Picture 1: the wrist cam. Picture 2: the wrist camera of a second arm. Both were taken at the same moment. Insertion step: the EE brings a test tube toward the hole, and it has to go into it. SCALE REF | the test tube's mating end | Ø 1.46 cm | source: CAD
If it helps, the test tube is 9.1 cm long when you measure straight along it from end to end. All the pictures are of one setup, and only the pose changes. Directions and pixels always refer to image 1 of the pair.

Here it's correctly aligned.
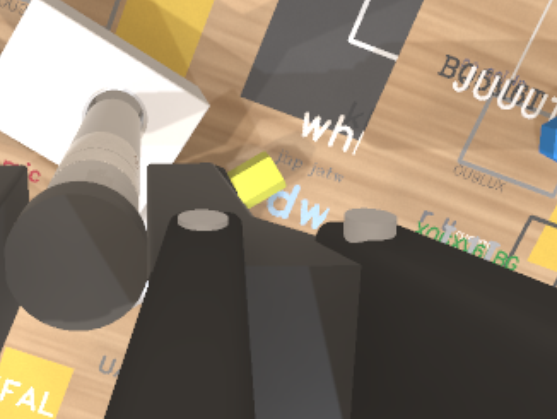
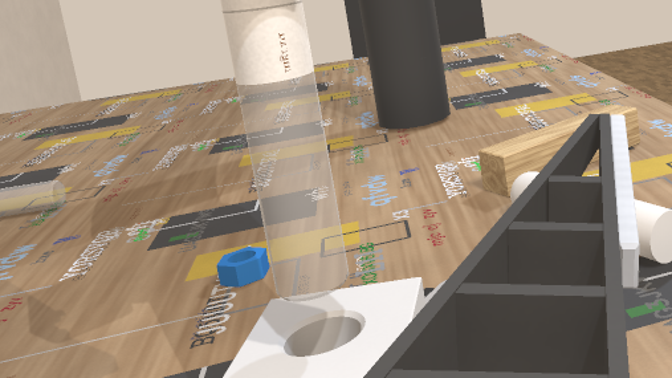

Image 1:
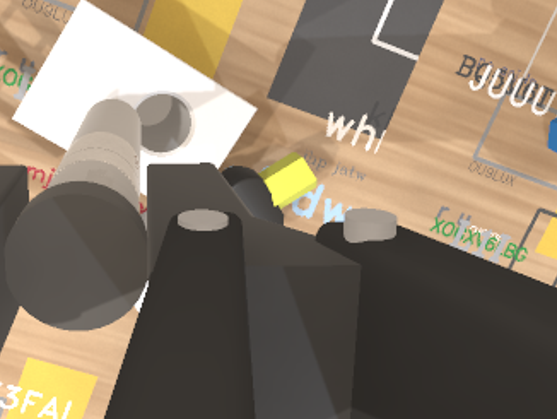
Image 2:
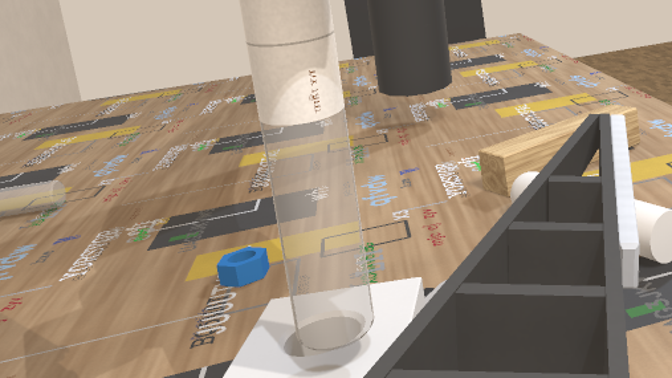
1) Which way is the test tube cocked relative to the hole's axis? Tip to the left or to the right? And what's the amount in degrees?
Right, 5°
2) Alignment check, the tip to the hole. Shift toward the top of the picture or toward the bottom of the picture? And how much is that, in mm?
Down, 0.7 mm

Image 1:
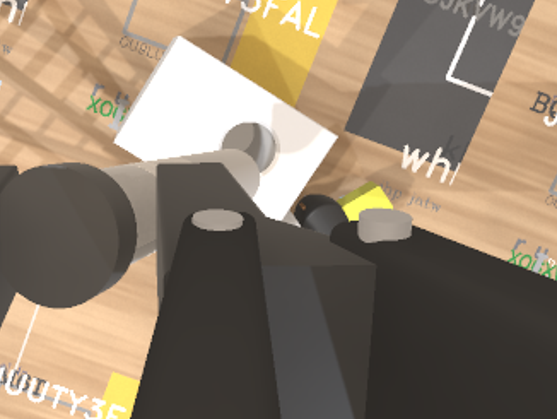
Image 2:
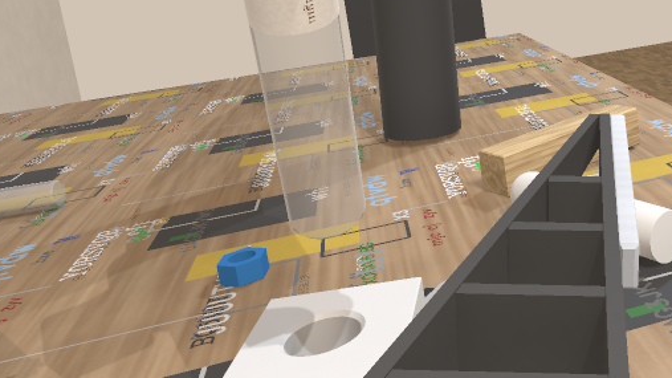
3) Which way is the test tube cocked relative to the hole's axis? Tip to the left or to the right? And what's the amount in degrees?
Right, 21°
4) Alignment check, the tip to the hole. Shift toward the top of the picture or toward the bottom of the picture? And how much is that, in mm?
Up, 3.0 mm

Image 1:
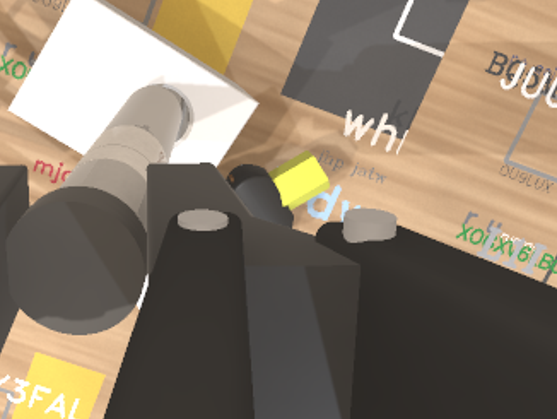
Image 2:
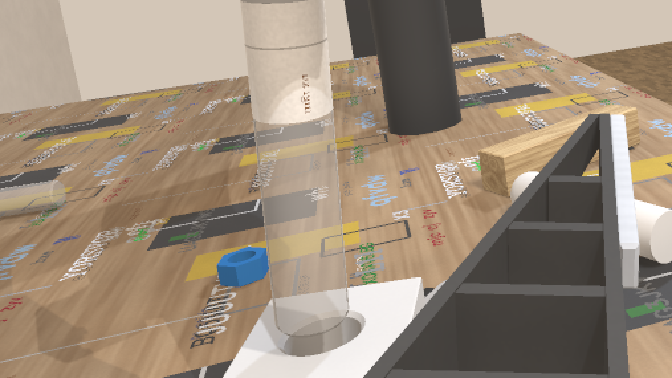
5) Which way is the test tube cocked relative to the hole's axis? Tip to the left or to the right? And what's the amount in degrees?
Right, 7°
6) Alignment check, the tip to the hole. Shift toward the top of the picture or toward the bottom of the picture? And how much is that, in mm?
Down, 1.8 mm
